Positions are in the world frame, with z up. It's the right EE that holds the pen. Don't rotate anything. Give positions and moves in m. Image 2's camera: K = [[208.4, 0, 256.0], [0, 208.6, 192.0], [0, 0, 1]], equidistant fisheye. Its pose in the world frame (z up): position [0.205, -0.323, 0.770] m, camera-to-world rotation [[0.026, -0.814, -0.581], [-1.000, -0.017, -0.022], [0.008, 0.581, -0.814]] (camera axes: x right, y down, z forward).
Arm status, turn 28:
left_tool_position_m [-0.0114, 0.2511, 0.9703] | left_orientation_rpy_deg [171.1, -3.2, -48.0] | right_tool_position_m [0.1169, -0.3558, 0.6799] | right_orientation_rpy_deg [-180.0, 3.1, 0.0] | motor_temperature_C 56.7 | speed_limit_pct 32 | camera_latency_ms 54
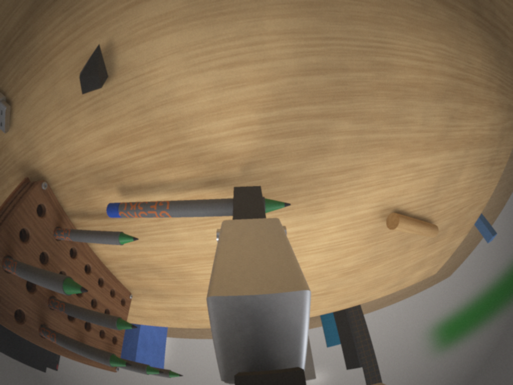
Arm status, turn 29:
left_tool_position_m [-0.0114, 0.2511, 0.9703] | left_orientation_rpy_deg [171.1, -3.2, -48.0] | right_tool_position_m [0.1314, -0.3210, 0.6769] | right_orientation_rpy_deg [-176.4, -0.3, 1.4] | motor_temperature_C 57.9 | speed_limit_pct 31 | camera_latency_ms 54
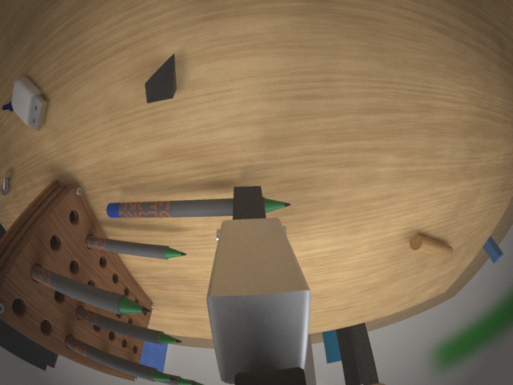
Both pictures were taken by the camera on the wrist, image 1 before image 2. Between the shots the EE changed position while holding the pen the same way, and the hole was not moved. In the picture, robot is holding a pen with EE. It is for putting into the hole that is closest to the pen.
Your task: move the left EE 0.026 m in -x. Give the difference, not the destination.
[-0.0260, 0.0000, 0.0000]
